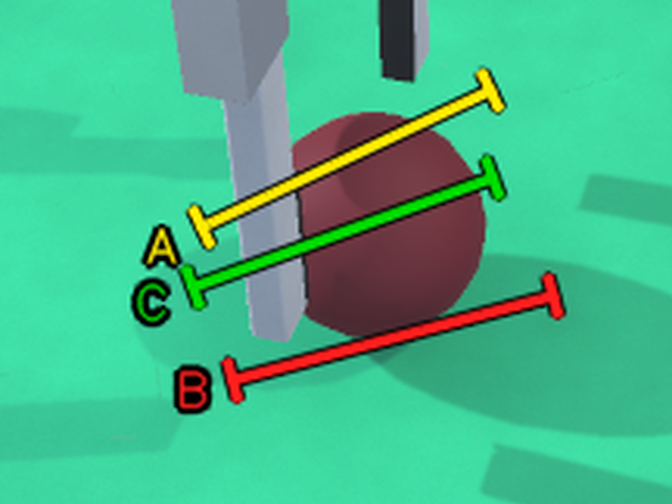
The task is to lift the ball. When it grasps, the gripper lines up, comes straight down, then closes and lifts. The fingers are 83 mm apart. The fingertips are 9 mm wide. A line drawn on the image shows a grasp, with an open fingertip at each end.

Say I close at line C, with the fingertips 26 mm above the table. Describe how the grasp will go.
It's held firmly, and lifts cleanly.
